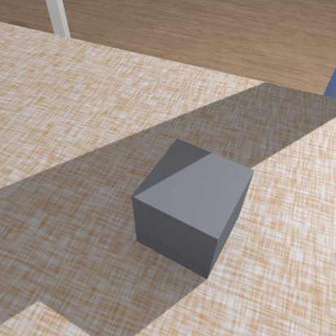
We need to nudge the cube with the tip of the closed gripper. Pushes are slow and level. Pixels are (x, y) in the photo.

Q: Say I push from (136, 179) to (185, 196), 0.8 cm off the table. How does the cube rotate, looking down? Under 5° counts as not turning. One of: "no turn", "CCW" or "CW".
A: CW
